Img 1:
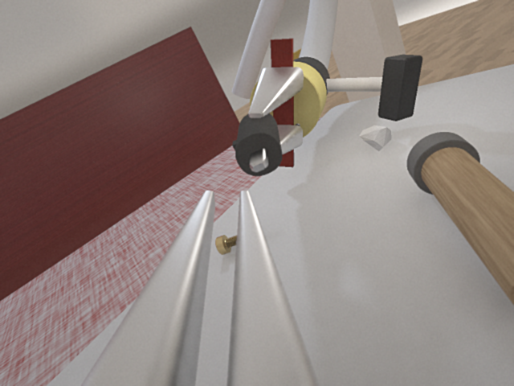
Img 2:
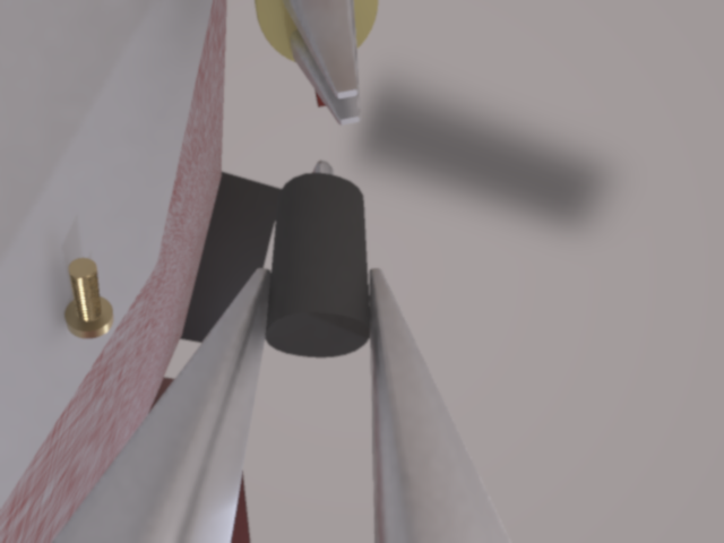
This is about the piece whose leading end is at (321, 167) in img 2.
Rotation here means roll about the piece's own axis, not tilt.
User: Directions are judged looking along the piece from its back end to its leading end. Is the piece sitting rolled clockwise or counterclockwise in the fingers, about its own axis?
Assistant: Clockwise

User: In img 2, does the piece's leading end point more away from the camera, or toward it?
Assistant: Away

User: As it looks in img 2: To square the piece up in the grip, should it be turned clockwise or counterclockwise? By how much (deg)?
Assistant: Counterclockwise, 22°
